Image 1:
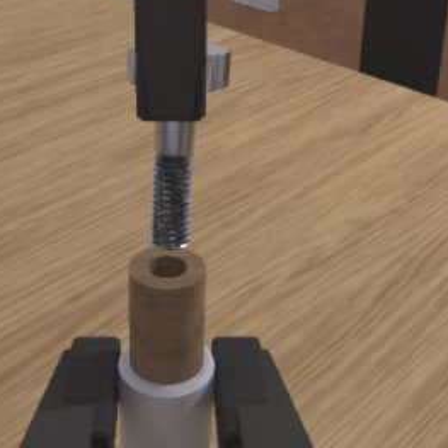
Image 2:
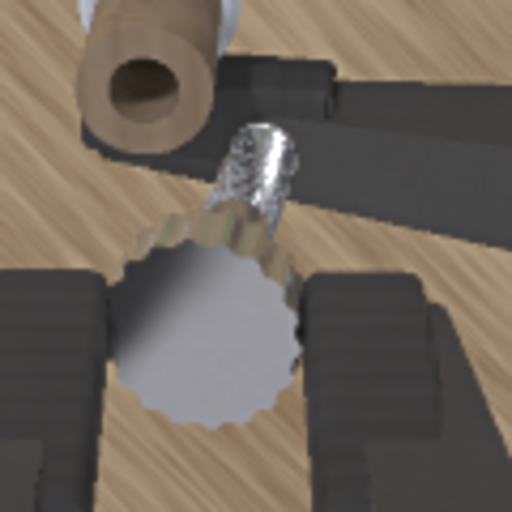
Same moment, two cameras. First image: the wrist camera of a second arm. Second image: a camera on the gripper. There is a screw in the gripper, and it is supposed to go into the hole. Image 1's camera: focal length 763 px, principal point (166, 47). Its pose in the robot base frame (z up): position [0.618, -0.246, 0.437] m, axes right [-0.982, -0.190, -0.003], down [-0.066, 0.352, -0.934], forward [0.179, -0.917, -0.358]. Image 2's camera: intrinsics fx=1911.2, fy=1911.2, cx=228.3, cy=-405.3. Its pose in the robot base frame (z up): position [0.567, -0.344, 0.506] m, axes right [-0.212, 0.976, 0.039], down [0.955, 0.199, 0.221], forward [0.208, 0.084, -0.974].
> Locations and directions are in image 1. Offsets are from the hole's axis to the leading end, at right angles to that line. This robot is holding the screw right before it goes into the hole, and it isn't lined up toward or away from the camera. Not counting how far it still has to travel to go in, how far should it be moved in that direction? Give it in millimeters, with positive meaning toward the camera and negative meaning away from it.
-9.3 mm

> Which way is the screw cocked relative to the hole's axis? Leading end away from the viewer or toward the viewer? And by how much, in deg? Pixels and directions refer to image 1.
Toward, 8°

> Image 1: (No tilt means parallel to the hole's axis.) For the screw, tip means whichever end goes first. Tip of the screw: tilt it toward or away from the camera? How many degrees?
Away, 8°

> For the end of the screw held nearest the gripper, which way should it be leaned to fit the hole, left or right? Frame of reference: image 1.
left
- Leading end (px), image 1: (169, 242)
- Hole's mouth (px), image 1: (167, 266)
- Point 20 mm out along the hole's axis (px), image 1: (168, 129)
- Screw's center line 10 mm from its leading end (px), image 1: (173, 162)
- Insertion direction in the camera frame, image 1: [-0.01, 0.96, 0.28]
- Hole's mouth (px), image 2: (143, 90)
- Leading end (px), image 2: (263, 154)
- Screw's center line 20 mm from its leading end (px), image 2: (211, 302)
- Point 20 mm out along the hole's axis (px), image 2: (117, 232)
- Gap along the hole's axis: 9.2 mm
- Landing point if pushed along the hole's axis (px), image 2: (266, 94)
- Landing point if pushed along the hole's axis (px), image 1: (168, 308)
